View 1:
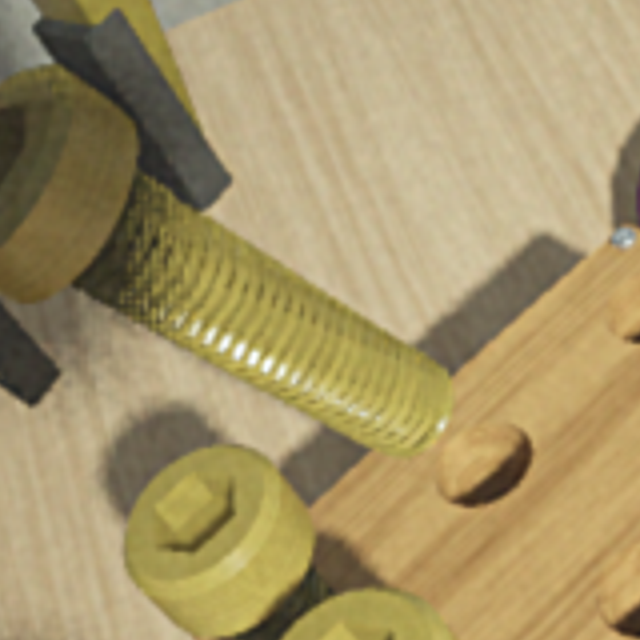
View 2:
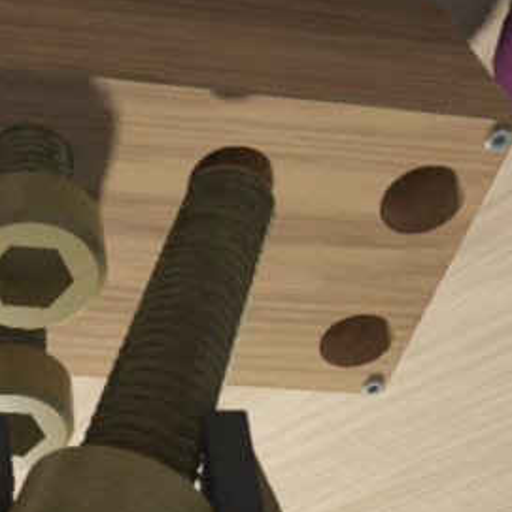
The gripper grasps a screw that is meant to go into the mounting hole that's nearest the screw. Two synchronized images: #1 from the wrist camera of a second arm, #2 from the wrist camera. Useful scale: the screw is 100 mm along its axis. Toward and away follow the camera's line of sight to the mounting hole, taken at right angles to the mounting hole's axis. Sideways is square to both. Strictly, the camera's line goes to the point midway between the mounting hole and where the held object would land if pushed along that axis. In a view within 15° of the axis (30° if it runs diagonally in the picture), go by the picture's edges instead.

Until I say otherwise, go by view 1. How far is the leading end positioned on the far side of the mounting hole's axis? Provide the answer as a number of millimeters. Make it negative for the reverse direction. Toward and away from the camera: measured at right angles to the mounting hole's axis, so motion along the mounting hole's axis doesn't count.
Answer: 4.9

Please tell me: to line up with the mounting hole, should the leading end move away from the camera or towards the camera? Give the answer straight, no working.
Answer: towards

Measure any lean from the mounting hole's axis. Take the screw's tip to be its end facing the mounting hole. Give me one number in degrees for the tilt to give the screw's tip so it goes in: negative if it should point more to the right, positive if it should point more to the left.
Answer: +19°

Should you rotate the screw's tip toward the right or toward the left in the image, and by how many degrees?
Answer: Toward the left, 19°

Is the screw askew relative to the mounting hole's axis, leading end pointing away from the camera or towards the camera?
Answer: away

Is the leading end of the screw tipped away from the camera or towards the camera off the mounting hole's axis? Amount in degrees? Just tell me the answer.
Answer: 8° away
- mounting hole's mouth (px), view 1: [483, 463]
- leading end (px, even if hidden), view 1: [413, 410]
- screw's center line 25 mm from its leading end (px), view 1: [327, 360]
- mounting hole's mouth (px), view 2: [231, 183]
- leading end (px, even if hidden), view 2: [231, 201]
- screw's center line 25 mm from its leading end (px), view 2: [206, 272]
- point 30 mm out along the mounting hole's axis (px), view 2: [254, 265]
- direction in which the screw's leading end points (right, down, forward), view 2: [0.30, -0.64, 0.70]
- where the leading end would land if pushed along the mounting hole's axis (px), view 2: [219, 158]
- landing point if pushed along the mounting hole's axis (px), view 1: [447, 464]

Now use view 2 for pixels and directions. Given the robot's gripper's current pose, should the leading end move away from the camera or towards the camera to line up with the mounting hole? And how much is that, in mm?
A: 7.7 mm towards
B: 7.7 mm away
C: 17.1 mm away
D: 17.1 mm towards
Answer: B

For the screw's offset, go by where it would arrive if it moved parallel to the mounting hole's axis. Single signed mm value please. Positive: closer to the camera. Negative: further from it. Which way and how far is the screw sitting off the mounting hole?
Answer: 7.7

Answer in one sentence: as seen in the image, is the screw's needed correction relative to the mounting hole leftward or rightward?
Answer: Its needed correction is rightward.

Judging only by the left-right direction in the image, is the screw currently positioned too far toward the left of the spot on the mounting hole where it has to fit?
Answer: Yes
